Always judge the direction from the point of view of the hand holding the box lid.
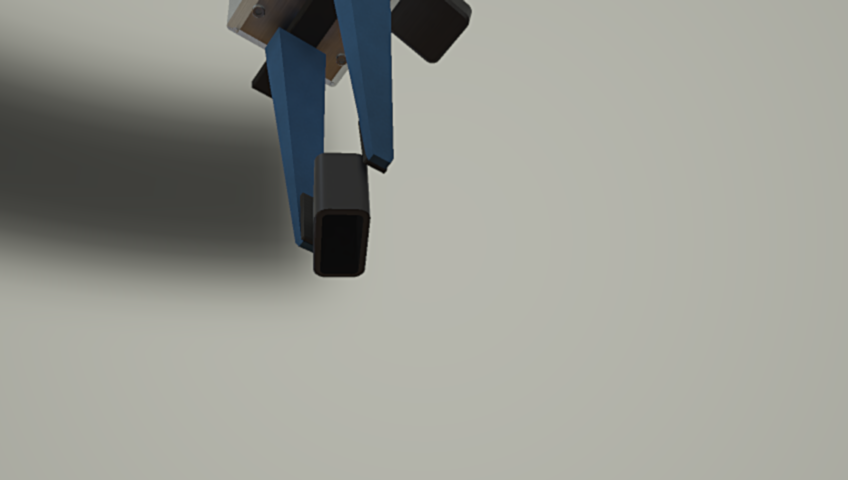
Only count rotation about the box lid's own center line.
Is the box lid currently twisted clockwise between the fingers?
yes
